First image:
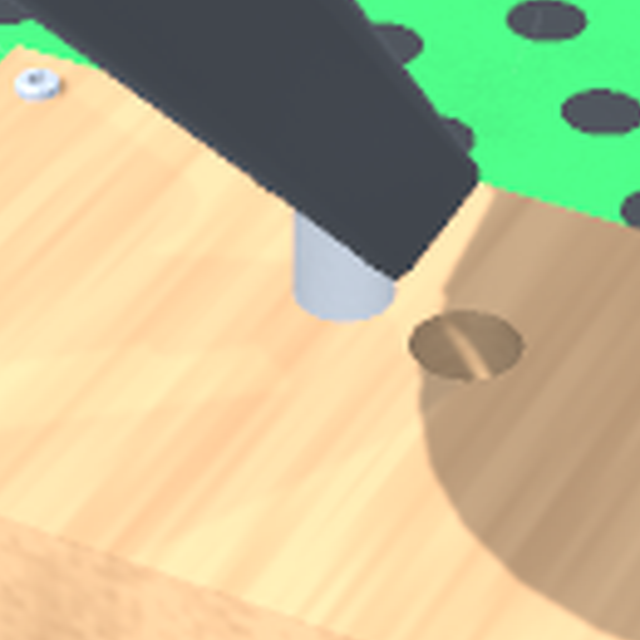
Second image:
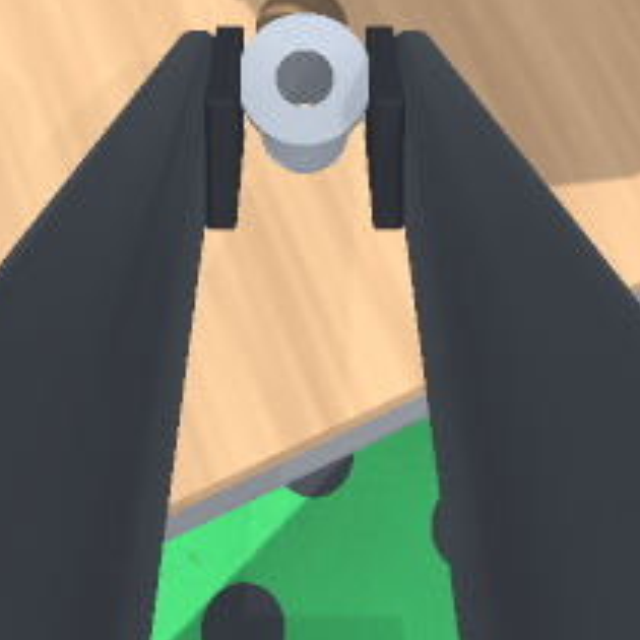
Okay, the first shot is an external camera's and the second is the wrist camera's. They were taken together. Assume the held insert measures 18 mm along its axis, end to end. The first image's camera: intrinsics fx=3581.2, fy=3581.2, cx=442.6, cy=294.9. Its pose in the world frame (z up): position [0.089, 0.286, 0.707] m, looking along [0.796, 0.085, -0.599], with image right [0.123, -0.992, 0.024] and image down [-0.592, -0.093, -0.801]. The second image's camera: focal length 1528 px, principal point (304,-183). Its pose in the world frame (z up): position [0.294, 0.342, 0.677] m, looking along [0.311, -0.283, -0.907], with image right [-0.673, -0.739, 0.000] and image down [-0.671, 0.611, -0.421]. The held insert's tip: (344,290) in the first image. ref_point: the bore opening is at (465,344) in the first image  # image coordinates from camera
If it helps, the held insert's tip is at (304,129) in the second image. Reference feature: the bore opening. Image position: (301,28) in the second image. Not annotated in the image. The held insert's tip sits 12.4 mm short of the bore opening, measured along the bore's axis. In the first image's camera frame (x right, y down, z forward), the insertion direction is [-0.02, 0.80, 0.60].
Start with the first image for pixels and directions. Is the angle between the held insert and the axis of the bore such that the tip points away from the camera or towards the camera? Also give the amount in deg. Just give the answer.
0 deg
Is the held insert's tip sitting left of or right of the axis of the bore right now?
Left
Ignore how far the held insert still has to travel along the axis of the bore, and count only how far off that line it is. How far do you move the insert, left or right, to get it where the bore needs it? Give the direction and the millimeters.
10.2 mm right
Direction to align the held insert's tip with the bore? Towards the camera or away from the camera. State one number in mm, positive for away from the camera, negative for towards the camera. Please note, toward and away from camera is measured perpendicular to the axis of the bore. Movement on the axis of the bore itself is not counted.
9.3
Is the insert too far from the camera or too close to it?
Too close to the camera, by 9.3 mm.
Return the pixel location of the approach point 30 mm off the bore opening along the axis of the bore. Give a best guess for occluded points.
(476,48)
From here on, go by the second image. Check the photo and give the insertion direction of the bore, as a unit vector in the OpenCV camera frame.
[0.00, 0.42, 0.91]
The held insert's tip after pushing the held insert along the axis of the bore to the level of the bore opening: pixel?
(304,157)
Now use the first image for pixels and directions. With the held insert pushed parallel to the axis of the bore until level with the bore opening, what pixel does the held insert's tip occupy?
(343,410)
